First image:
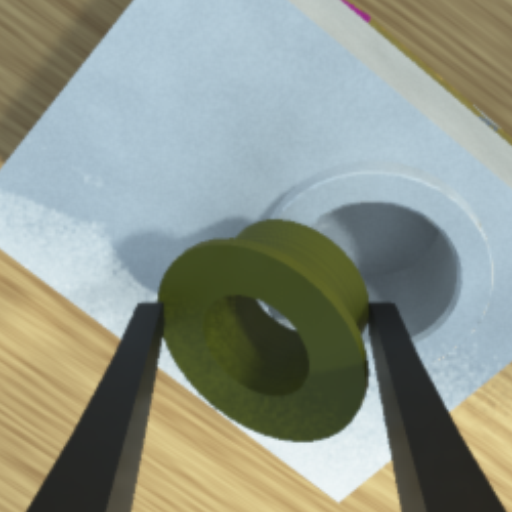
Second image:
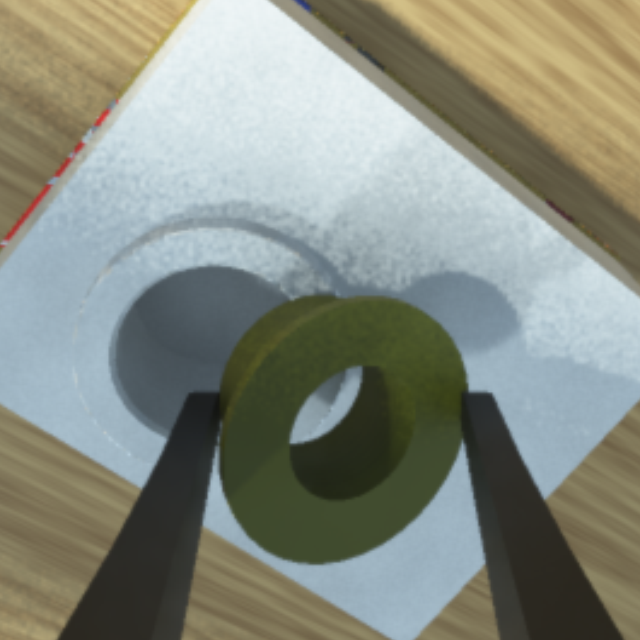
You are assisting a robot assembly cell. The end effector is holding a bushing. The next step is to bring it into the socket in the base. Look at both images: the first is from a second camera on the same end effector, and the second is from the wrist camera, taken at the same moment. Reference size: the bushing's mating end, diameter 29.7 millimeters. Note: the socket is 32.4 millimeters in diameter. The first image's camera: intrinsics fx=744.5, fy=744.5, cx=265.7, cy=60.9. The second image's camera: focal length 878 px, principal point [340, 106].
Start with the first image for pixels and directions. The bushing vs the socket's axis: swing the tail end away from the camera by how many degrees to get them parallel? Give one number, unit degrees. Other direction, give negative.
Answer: -5
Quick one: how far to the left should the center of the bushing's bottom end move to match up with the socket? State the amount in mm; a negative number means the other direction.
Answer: -15.1
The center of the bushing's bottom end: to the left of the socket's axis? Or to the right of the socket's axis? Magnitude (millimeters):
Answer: left, 15.1 mm
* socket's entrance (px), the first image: [374, 278]
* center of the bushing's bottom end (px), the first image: [295, 287]
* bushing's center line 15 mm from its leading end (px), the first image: [259, 338]
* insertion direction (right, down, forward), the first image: [0.11, -0.30, 0.95]
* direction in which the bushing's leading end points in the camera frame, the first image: [0.45, -0.34, 0.83]
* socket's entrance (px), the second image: [213, 357]
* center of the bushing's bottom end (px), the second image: [306, 382]
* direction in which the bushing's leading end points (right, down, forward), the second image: [-0.45, -0.15, 0.88]
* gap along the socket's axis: 7.0 mm
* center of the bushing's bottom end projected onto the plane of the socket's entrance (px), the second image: [303, 359]
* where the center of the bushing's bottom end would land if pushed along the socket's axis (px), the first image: [297, 267]
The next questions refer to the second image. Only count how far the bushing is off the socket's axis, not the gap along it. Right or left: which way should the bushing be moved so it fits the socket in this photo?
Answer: left
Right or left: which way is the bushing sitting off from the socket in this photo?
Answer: right
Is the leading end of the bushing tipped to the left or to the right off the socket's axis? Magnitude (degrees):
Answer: left, 20°
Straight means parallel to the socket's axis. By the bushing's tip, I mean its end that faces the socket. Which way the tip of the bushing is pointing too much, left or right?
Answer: It points too much to the left.
